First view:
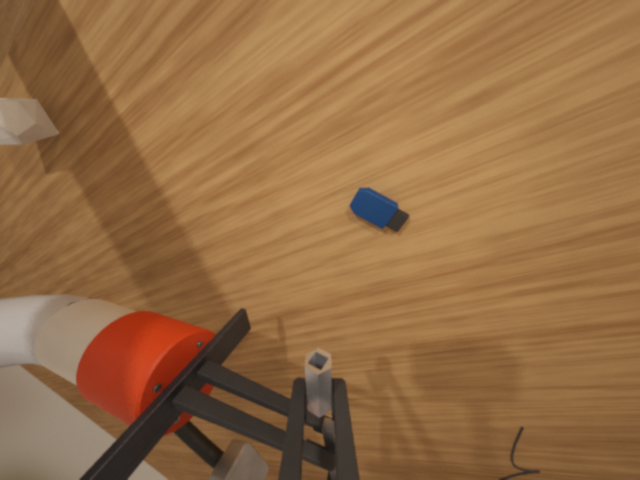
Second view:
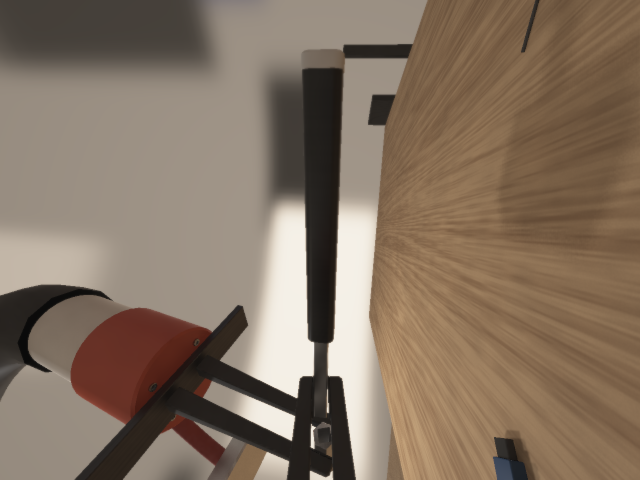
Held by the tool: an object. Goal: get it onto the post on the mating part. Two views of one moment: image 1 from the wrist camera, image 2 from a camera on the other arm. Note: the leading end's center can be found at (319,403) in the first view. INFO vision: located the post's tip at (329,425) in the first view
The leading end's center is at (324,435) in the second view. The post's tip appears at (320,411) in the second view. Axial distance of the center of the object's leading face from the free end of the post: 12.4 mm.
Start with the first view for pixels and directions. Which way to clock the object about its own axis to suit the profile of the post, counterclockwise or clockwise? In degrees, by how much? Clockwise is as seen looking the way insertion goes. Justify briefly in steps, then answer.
Across its leading end, its midline runs from (309,397) to (330,410)
Matched to the post, that would run from (307,400) to (331,407)
So it's rolled about 15° clockwise
So: counterclockwise, 15°

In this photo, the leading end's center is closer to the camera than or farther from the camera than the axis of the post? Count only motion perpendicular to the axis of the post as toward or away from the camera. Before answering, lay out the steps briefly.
The first view: leading end at (319,403), post at (329,425)
The second view: leading end at (324,435), post at (320,411)
Let g be the gap along the axis, d the offset away from the first view's camera, and s the offset to the right in the first view
s ≈ -2.8 mm
In the first view it looks 9.3 mm out along the axis: 0.46 g + 0.89 d + 0.02 s = 9.3
In the second view it looks 2.0 mm across the axis (right is positive): 0.85 d + 0.53 s = 2.0
Solving: g = 12.4 mm, d = 4.1 mm
So: farther

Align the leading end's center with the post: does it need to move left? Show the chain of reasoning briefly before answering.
Leading end at (319,403), post at (329,425)
Gap along the axis ≈ 12.4 mm
Pushed straight on, it lands at (322,417)
Its miss has a component of 5.5 px left
Scale that way ≈ 1.98 px/mm
Offset = 5.5 / 1.98 = 2.8 mm
So: no

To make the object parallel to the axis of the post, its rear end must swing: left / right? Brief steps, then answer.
Leading end at (319,403)
30 mm back along its center line: (318,364)
If it were straight, that would be at (312,363)
The difference has a component of 5.8 px right
At about 2.29 px/mm, that's 5.8 / 2.29 = 2.5 mm
Its rear end leans asin(2.5 / 30) = 5° that way, so its leading end points left
So: left

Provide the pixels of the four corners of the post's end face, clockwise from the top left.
(324,417), (336,420), (333,433), (321,430)

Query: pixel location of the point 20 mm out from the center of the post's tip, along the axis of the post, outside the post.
(325,401)

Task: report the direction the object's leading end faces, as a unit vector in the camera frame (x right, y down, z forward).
[0.02, 0.88, 0.48]

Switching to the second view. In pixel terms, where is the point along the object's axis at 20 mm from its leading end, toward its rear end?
(324,452)

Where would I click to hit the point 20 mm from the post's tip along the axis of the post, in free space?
(320,434)

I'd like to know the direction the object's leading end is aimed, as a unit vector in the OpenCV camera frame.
[-0.01, -0.87, -0.49]

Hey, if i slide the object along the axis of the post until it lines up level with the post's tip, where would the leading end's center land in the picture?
(324,420)

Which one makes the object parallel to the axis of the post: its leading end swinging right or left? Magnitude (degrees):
0°
